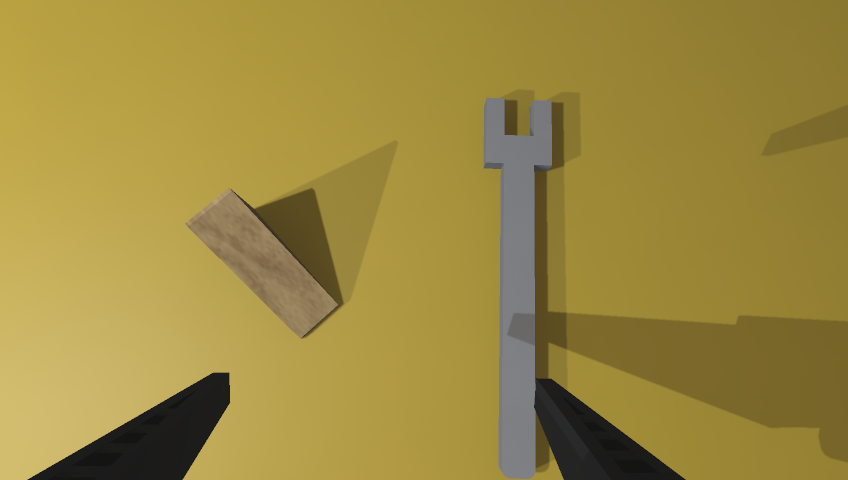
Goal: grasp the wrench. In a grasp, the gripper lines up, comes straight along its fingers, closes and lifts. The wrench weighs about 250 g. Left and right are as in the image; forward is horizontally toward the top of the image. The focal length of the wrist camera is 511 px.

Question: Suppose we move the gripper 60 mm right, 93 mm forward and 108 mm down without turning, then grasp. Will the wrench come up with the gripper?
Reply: Yes.

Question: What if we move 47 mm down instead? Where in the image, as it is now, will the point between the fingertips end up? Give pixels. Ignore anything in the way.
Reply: (389, 377)

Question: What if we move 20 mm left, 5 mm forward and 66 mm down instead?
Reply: (341, 362)

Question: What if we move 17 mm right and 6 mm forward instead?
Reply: (443, 366)

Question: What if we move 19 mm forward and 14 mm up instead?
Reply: (382, 318)
